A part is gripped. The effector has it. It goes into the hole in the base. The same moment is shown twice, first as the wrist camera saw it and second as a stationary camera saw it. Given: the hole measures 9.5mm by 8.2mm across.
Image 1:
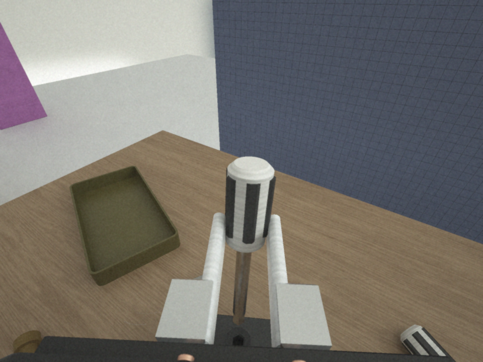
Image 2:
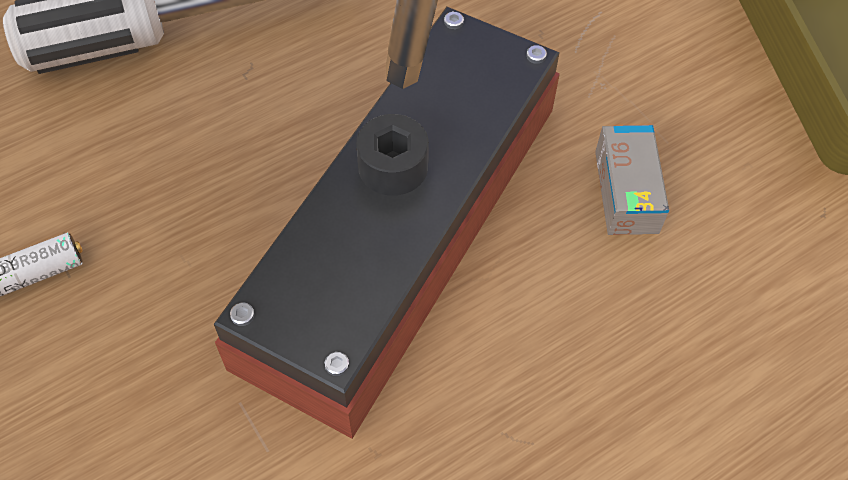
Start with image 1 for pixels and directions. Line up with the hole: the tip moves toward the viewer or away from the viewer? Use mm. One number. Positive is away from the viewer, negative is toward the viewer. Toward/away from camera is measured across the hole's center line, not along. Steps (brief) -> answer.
Image 1: tip at [238, 319], hole at [237, 341]
Image 2: tip at [401, 74], hole at [392, 141]
Let g be the gap along the axis, d the offset away from image 1's camera, and s the offset to the right in image 1
s ≈ 0.3 mm
In image 1 it looks 12.6 mm out along the axis: 0.32 g + 0.95 d = 12.6
In image 2 it looks 16.4 mm out along the axis: 0.6 g - 0.35 d - 0.72 s = 16.4
Solving: g = 29.6 mm, d = 3.3 mm
Answer: -3.3
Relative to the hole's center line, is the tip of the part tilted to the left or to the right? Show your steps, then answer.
Tip at [238, 319]
50 mm back along its center line: [242, 269]
If it were straight, that would be at [238, 281]
The difference has a component of 4.1 px to the right
At about 1.69 px/mm, that's 4.1 / 1.69 = 2.4 mm
Its tail end leans asin(2.4 / 50) = 3° that way, so its tip points to the left
Answer: left
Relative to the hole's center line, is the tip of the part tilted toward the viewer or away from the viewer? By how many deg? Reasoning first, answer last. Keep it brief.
Tip at [238, 319]
50 mm back along its center line: [242, 269]
If it were straight, that would be at [238, 281]
The difference has a component of 12.6 px away from the viewer
At about 1.55 px/mm, that's 12.6 / 1.55 = 8.1 mm
Its tail end leans asin(8.1 / 50) = 9° that way, so its tip points toward the viewer
Answer: 9° toward
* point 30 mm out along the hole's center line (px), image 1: [238, 324]
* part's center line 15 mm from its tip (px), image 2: [409, 38]
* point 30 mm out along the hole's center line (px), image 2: [390, 69]
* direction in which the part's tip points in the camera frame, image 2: [-0.14, 0.41, 0.90]
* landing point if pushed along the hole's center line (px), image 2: [402, 146]
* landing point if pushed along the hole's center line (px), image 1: [238, 336]
